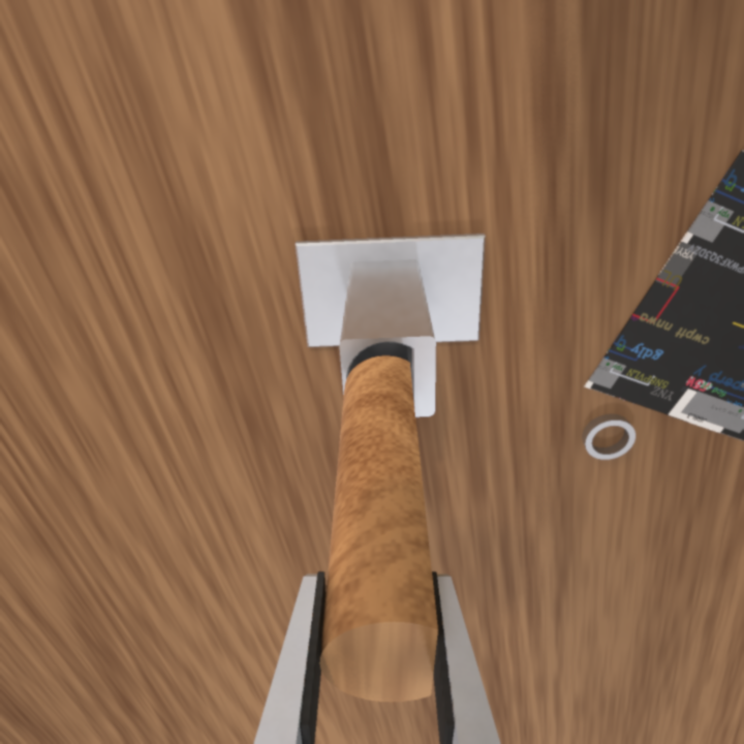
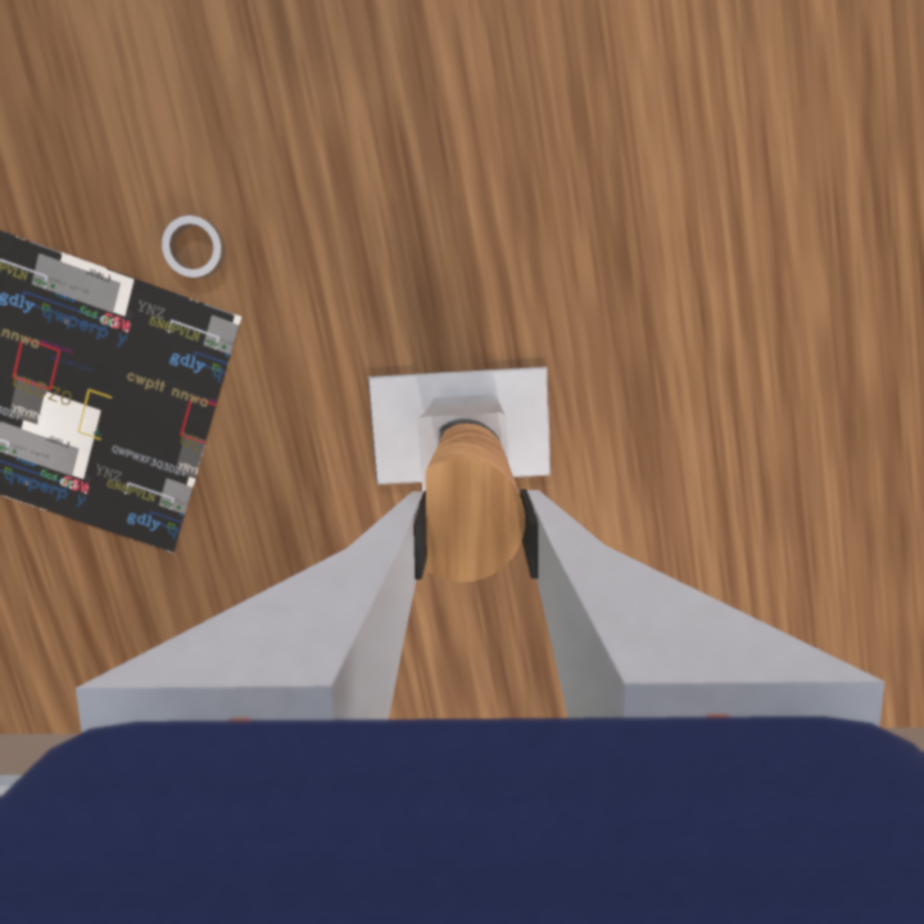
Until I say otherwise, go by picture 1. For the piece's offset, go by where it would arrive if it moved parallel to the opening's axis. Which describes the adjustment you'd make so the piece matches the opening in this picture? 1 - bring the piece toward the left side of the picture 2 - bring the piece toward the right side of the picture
2
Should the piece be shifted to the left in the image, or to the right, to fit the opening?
It should be shifted to the right.
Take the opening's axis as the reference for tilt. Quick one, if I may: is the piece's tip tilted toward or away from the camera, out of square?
Toward
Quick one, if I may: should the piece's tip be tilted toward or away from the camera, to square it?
Away
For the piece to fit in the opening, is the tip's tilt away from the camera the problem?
No
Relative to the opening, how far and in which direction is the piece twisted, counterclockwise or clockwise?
It's twisted 2° clockwise.
